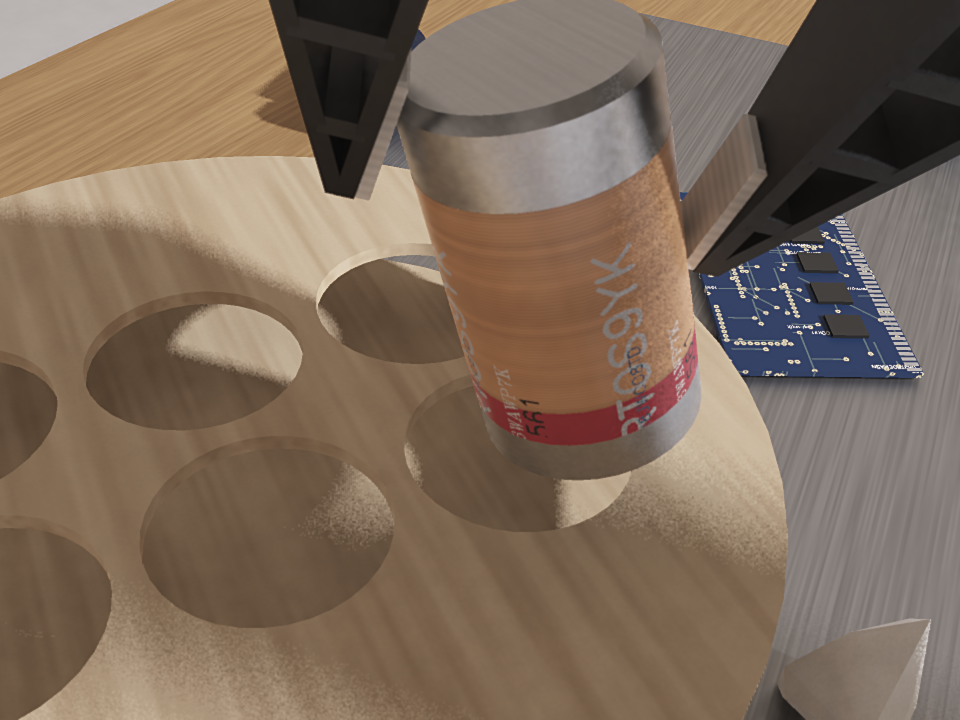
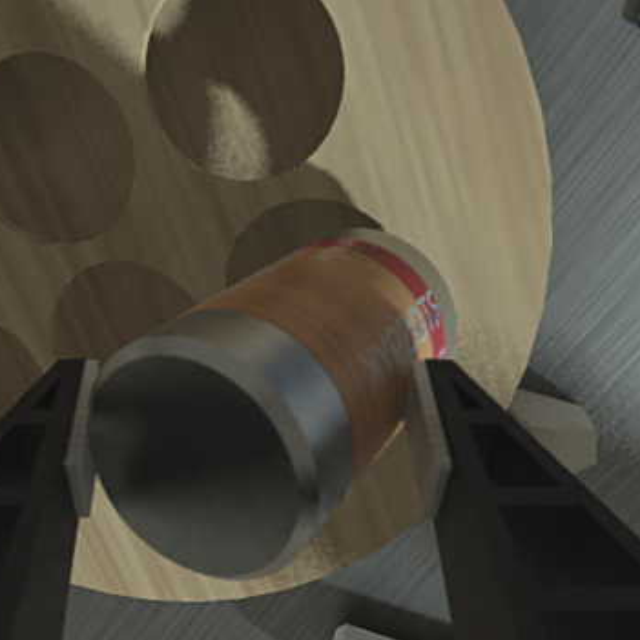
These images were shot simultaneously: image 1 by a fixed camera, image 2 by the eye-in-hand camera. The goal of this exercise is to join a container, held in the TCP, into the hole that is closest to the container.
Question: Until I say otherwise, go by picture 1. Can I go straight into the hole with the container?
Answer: Not yet. Swing the container's rear end 14.6° right and 2.2° away from the camera, pivoting on its leading end. Shift the container 12.5 mm left and 2.0 mm towards the camera. Then guide it straight in.
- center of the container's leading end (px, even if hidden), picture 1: (592, 407)
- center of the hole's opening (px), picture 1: (518, 444)
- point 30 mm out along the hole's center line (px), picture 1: (531, 315)
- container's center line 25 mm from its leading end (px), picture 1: (570, 298)
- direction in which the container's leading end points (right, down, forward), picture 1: [0.21, 0.74, 0.64]
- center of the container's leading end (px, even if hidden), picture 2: (366, 318)
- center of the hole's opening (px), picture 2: (314, 294)
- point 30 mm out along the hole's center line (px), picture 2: (287, 347)
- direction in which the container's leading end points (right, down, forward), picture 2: [0.49, -0.38, 0.78]
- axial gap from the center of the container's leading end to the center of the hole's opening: 9.6 mm
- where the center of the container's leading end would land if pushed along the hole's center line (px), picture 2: (371, 302)
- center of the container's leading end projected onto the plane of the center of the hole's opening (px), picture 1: (587, 445)
